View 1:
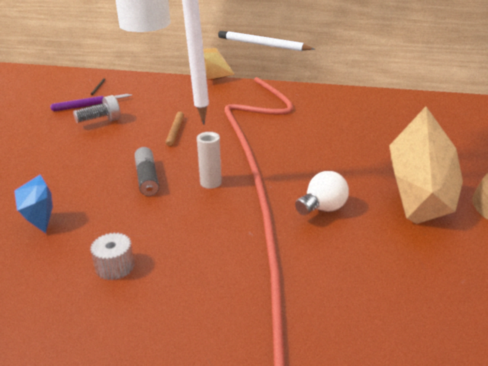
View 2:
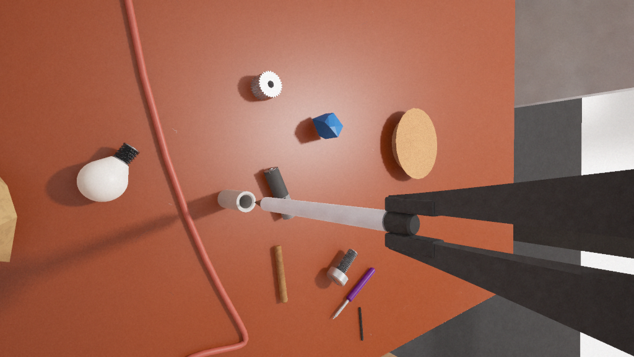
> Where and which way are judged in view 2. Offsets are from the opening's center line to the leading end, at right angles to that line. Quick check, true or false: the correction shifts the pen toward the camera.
True

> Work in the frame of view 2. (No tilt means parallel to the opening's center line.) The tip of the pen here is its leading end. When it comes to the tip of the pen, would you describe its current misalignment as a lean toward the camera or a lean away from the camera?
Toward
